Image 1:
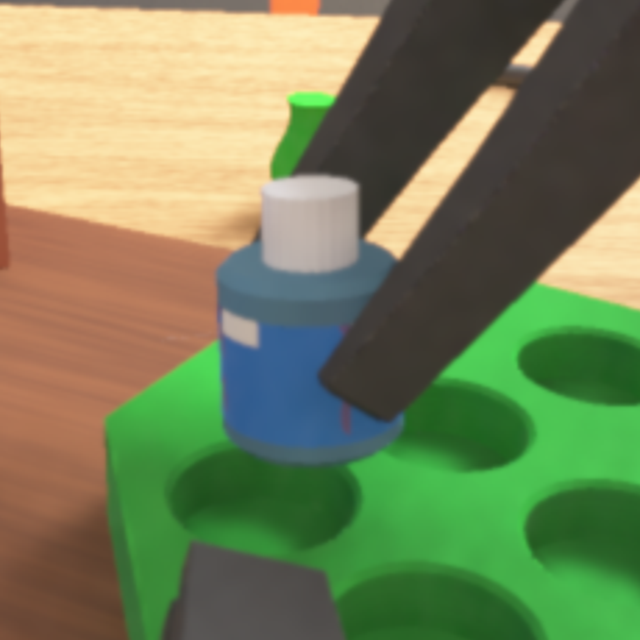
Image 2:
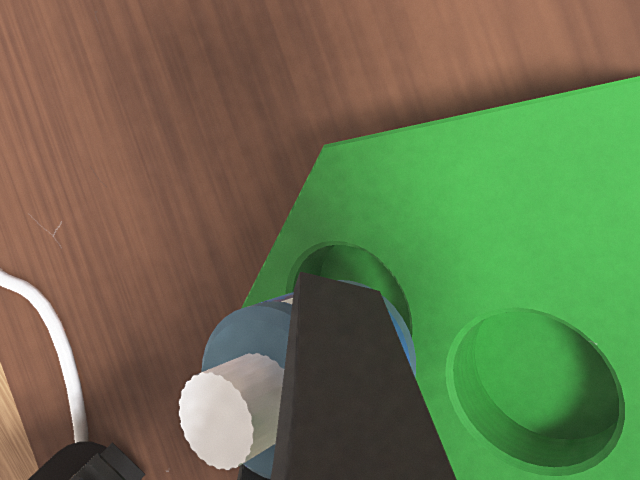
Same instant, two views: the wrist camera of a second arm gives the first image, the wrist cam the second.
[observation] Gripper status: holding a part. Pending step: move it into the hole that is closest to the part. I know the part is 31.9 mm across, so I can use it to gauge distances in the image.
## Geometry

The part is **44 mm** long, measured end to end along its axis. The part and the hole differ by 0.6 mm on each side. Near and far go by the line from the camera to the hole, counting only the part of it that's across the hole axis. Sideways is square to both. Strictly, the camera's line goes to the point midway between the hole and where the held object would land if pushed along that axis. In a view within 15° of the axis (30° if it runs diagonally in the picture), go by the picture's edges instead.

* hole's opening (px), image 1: [263, 491]
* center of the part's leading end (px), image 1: [312, 431]
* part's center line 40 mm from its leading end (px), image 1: [309, 213]
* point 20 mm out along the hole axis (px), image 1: [267, 395]
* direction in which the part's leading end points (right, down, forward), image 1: [0.04, 0.93, 0.37]
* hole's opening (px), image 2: [344, 314]
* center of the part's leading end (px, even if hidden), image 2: [352, 351]
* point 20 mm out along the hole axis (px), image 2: [293, 344]
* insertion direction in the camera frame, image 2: [0.59, -0.22, 0.78]
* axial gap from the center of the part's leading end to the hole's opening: 10.4 mm
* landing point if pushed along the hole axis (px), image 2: [376, 334]
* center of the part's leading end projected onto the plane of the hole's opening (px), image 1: [309, 479]
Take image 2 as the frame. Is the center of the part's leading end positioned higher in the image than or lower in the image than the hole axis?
lower
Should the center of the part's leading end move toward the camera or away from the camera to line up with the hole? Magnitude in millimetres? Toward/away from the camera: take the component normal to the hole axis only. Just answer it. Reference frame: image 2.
away, 4.9 mm
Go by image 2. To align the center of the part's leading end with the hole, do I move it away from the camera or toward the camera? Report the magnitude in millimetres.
away, 4.9 mm
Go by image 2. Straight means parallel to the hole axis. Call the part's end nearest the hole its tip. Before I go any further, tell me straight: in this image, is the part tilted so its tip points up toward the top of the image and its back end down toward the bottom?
No
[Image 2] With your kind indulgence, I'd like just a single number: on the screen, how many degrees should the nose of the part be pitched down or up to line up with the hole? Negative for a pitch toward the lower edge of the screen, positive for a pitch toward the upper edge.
+4°
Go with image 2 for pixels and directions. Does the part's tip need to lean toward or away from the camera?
It needs to lean toward the camera.
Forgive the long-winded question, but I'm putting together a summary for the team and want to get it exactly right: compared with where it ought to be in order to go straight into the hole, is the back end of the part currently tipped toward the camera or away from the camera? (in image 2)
Toward
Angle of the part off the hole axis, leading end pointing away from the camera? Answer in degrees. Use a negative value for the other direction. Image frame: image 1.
-7
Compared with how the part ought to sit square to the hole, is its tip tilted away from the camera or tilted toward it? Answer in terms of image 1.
Toward it
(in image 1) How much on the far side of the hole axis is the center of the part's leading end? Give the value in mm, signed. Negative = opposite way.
4.3
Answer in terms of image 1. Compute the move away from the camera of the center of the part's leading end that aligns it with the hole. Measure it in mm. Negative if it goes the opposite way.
-4.3
